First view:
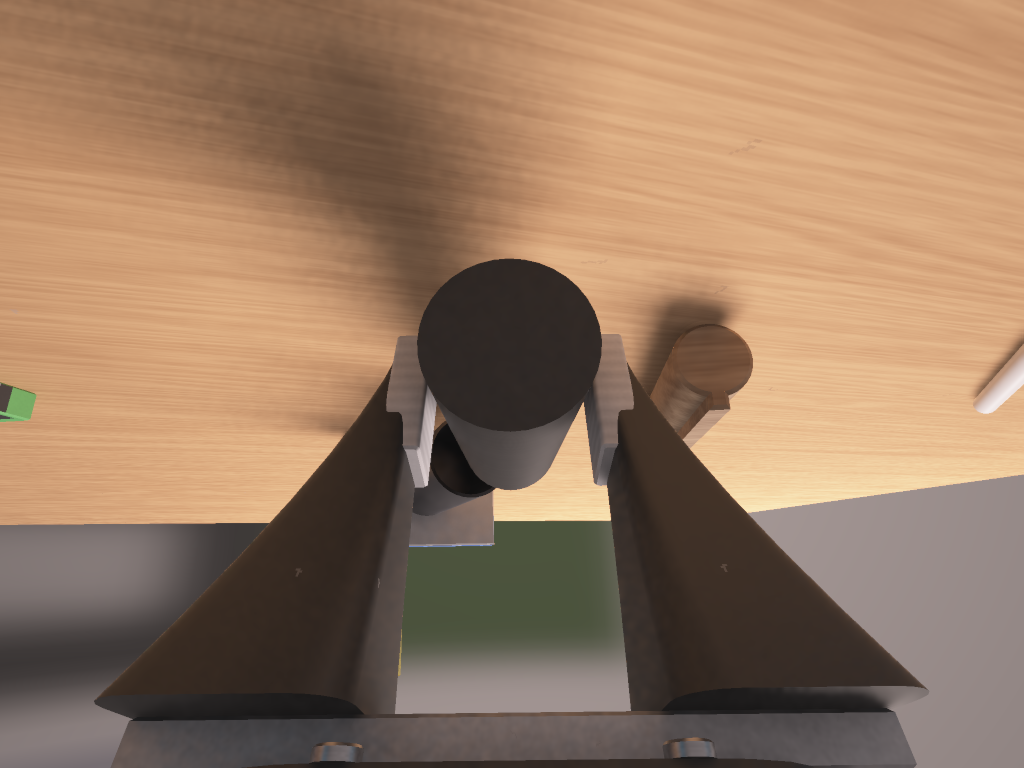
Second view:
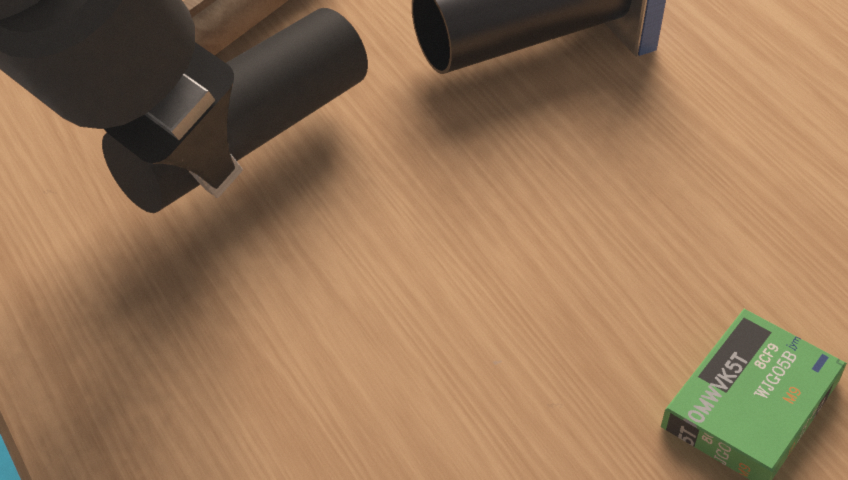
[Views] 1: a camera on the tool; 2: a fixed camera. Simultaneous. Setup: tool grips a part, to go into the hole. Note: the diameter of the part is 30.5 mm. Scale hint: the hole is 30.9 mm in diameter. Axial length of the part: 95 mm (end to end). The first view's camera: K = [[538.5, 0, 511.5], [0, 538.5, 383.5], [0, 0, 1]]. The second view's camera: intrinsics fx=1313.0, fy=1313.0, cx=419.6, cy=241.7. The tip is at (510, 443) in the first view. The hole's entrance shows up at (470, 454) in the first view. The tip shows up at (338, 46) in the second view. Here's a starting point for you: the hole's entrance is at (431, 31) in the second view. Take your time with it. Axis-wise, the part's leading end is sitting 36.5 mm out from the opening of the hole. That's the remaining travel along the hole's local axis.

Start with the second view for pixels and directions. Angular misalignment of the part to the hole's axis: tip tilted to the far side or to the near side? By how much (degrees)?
17° to the far side
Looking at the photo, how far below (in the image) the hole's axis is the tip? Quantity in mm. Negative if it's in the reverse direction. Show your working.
Tip at (338, 46), hole at (431, 31)
Gap along the axis ≈ 36.5 mm
Pushed straight in, it lands at (427, 19)
Its miss has a component of 12.2 px toward the top of the picture
Scale that way ≈ 2.71 px/mm
Offset = 12.2 / 2.71 = 4.5 mm
Answer: -4.5
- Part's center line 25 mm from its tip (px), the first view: (510, 428)
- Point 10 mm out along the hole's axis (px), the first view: (477, 449)
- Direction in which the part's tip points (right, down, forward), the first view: [0.00, 0.29, 0.96]
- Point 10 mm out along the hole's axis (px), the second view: (407, 38)
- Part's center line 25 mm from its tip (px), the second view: (288, 77)
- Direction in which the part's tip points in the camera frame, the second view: [0.68, -0.51, 0.53]
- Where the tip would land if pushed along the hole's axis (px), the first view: (477, 463)
